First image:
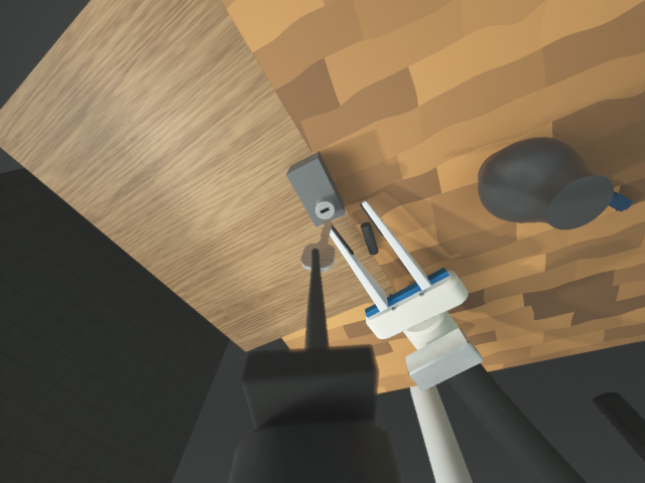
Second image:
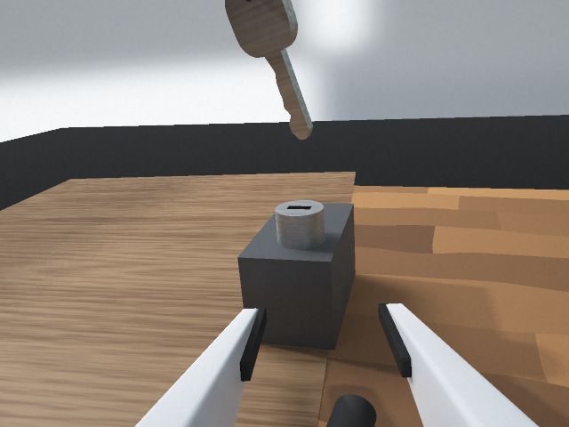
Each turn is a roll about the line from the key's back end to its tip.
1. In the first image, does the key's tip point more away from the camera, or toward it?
Away
